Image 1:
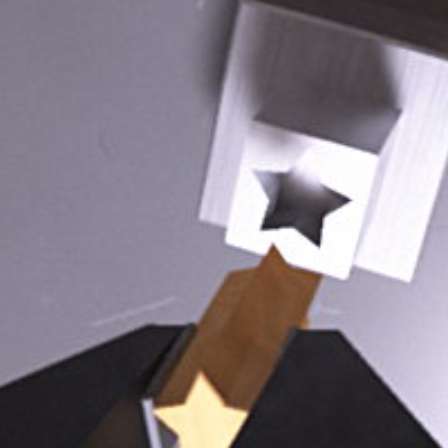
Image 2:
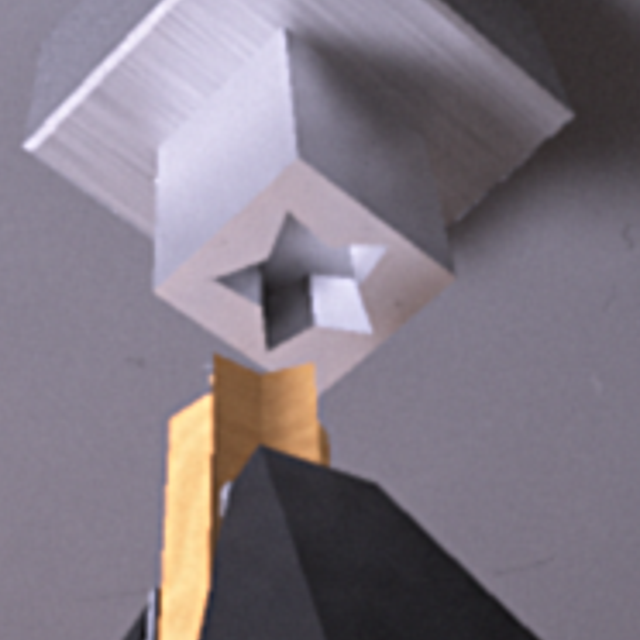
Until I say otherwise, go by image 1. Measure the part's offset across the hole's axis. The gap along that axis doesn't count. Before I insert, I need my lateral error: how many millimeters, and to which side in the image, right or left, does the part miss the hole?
1.1 mm, right
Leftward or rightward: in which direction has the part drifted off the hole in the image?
Rightward
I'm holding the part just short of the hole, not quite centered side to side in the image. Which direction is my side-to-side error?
Rightward.
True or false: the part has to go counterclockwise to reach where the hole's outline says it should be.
False.
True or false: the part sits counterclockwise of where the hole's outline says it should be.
True.
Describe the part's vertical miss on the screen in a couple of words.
Too far down
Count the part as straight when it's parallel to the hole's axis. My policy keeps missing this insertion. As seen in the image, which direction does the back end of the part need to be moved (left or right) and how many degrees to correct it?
Left, 2 degrees
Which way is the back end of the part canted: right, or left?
It's canted right.
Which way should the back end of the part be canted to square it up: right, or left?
It should be canted left.
